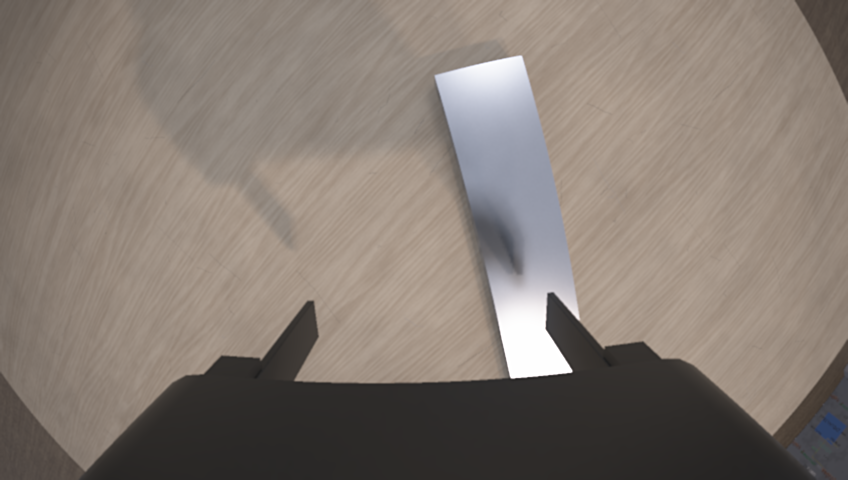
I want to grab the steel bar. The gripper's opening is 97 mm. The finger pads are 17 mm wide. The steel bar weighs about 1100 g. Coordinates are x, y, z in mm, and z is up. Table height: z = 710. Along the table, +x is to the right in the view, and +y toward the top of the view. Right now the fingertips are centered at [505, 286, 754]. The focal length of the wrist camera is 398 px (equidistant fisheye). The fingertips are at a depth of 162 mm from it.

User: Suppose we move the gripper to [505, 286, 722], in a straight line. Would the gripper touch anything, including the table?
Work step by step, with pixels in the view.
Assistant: Path of the gripper's tip: [431, 316] to [430, 291]
Height above the table: 44 mm to 12 mm
After 26 mm, a finger hits the steel bar at [530, 305].
Answer: Yes.
